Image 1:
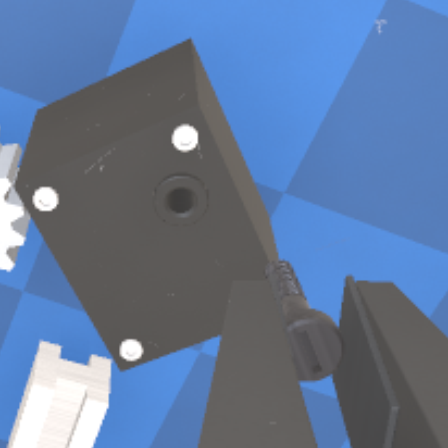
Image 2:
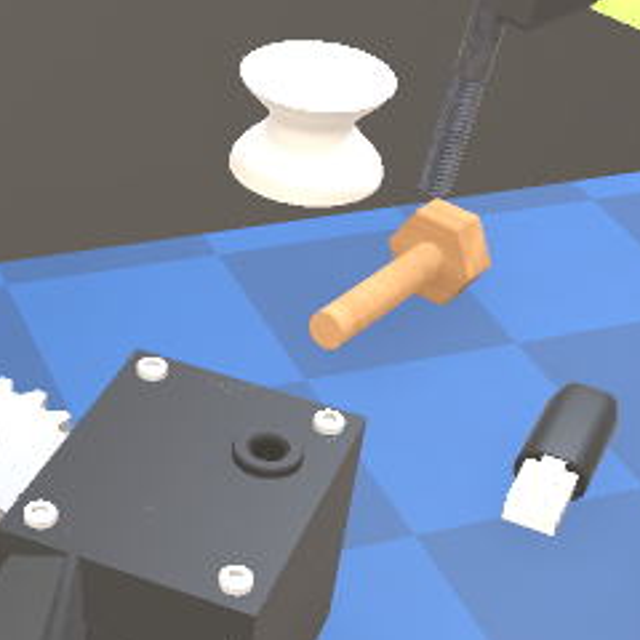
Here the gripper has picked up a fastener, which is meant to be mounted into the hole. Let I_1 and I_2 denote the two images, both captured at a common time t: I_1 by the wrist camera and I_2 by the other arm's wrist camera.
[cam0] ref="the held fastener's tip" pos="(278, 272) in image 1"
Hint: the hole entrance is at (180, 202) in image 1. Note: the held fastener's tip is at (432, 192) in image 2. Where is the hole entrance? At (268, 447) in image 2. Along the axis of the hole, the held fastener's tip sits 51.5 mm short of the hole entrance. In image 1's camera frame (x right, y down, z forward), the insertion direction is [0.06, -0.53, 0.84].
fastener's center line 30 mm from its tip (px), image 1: (305, 341)
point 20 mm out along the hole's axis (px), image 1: (183, 244)
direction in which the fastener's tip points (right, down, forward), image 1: [0.06, -0.36, 0.93]
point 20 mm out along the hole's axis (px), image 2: (281, 350)
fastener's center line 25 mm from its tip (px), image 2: (488, 18)
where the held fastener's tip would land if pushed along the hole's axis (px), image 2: (376, 465)
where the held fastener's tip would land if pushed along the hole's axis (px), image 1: (252, 154)

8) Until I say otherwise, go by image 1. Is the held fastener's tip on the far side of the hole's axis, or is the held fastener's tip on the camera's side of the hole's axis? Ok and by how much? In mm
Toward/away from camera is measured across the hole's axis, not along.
camera's side, 8.6 mm

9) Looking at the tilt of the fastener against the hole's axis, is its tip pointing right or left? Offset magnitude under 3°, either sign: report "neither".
neither

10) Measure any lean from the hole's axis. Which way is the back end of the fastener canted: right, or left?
It's canted right.

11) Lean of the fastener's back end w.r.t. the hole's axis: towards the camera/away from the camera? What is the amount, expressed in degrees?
towards, 11°

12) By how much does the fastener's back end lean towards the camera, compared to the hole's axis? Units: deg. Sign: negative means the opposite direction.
11

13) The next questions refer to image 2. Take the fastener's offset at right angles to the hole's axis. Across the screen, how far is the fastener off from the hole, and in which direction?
18.8 mm to the right

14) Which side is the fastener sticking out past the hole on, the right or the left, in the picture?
right

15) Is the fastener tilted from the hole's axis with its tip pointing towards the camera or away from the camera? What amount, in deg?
towards, 9°
